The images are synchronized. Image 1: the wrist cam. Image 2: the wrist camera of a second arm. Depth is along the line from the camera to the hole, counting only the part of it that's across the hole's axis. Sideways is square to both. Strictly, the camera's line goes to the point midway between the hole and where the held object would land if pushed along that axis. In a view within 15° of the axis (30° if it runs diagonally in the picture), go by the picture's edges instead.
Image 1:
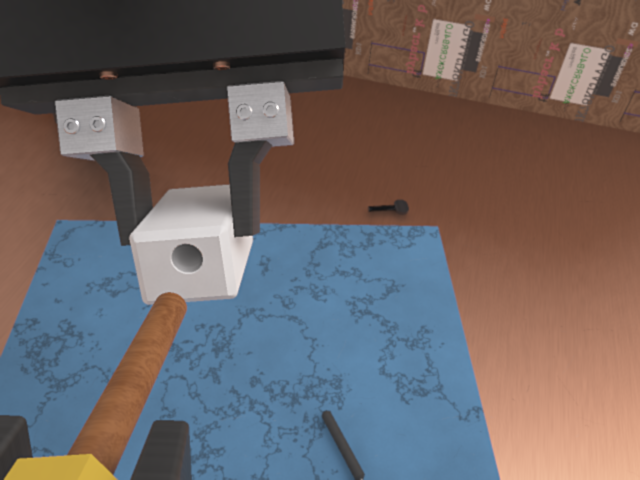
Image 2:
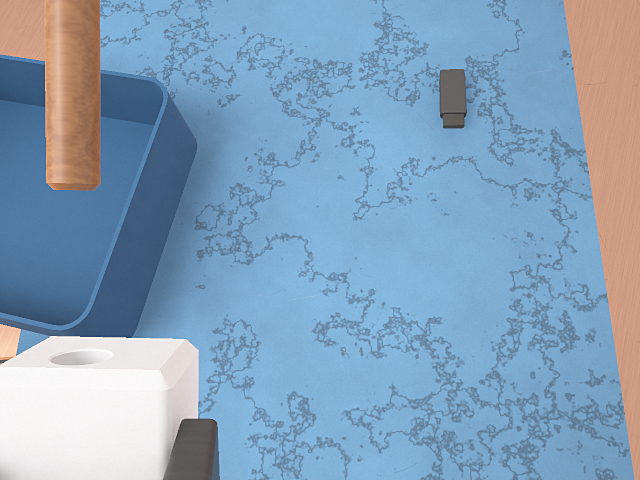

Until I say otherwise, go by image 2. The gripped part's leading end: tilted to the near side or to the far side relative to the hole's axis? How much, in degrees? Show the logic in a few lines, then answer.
If it were straight, the gripped part would be seen about 90° from end-on
It's seen about 90° from end-on
Its back end leans 90 - 90 = 0°
Final answer: 0 deg
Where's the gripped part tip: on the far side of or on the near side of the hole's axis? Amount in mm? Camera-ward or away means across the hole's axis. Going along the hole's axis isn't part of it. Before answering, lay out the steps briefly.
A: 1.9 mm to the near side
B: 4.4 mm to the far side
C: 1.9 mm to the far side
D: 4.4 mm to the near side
Image 2: leading end at [73, 190], hole at [81, 356]
Image 1: leading end at [171, 304], hole at [187, 258]
Let g be the gap along the axis, d the offset away from image 2's camera, and s the offset to the right in image 2
s ≈ -1.0 mm
In image 2 it looks 27.1 mm out along the axis: 0.96 g + 0.26 d = 27.1
In image 1 it looks 2.1 mm across the axis (right is positive): 0.83 d - 0.56 s = 2.1
Solving: g = 27.7 mm, d = 1.9 mm
Final answer: C
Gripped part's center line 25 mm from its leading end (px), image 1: [144, 357]
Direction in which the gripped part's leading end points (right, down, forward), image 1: [0.00, -0.36, 0.93]
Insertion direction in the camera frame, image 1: [0.00, -0.36, 0.93]
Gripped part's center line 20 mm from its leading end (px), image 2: [73, 66]
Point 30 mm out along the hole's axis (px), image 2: [80, 175]
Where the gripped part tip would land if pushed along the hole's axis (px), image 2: [75, 354]
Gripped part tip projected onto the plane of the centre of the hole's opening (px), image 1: [193, 262]
